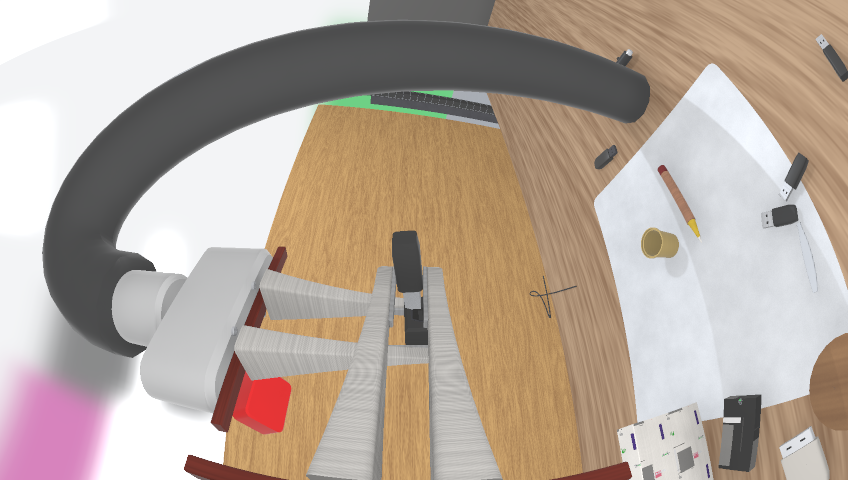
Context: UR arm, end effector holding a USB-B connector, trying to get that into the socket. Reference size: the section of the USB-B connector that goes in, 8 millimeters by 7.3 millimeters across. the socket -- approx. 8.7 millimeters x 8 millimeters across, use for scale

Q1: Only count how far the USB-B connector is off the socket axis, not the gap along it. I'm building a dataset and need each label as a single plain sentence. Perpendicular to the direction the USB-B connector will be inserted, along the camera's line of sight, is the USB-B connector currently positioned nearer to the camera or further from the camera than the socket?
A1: It is positioned nearer to the camera.
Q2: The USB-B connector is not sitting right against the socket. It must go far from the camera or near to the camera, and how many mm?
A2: Far from the camera, by 3.3 mm.
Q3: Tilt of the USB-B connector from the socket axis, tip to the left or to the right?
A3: Right
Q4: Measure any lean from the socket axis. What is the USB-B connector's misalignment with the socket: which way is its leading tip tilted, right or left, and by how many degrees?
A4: Right, 5 degrees
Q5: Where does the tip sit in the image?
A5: (413, 303)
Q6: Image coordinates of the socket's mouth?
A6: (420, 314)
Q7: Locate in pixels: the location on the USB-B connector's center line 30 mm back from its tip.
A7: (406, 253)
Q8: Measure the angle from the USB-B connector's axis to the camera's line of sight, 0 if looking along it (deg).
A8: 44°
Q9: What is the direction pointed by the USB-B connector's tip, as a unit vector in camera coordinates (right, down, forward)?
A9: [0.07, 0.81, 0.58]
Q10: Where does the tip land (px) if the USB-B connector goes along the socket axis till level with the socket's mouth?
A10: (413, 318)
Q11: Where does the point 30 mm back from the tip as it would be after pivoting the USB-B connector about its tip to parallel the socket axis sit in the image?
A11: (413, 252)
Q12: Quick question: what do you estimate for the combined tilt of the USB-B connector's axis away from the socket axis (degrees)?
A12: 5°
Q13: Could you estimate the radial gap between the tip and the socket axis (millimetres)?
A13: 4.9 mm
